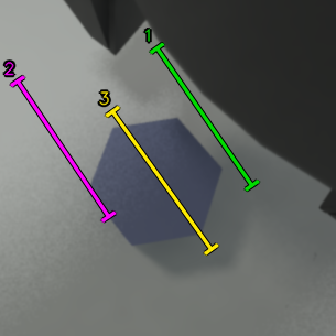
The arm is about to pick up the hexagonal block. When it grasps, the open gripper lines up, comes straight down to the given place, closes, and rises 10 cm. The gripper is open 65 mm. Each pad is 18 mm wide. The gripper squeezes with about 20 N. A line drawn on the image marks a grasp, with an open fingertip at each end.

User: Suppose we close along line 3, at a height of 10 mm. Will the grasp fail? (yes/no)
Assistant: no
